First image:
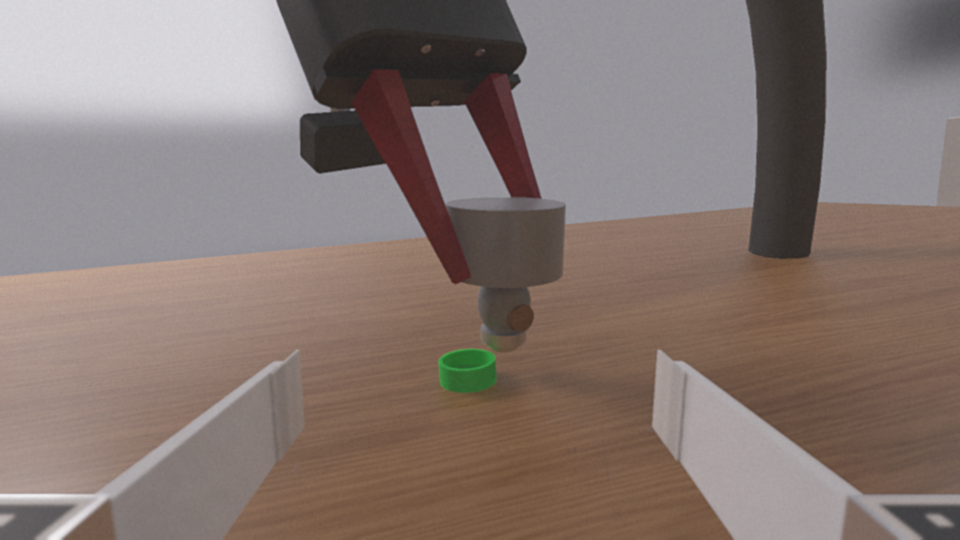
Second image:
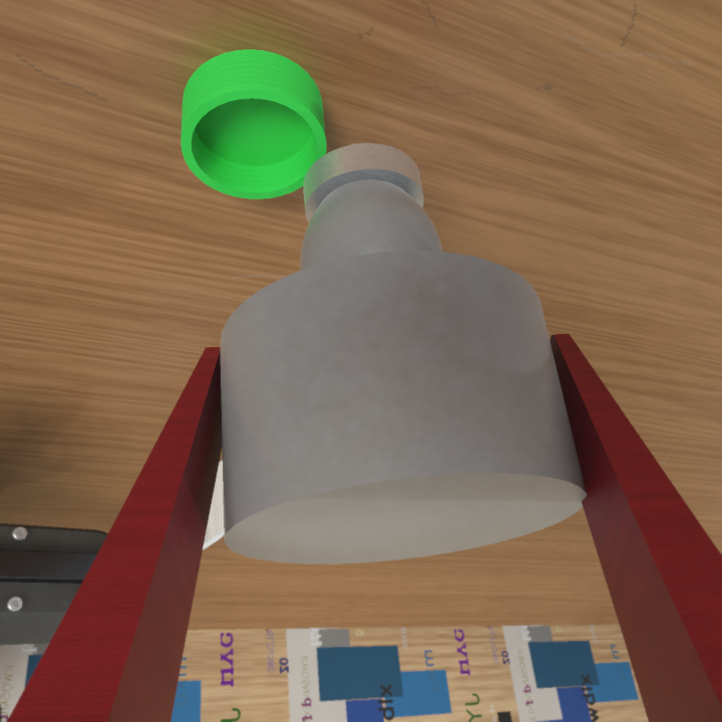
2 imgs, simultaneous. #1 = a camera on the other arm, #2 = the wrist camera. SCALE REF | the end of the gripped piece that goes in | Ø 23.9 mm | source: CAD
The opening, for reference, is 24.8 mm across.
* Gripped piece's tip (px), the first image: [503, 347]
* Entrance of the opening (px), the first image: [467, 359]
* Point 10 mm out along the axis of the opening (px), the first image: [465, 340]
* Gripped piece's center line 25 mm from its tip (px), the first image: [504, 301]
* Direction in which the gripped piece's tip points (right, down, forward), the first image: [0.00, 0.97, 0.25]
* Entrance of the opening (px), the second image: [254, 149]
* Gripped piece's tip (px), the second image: [359, 165]
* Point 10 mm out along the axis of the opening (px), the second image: [256, 186]
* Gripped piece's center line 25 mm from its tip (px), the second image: [372, 268]
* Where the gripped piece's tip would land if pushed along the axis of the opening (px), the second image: [358, 160]
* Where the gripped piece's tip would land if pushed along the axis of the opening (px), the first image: [503, 349]
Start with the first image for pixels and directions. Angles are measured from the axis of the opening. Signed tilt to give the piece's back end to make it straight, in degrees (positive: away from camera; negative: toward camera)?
+3°
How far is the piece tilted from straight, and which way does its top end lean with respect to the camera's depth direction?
3 degrees, top end toward the camera
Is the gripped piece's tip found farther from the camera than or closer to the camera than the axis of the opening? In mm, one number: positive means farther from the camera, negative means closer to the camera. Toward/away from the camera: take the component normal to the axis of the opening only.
+9.7
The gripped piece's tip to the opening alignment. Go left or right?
Left
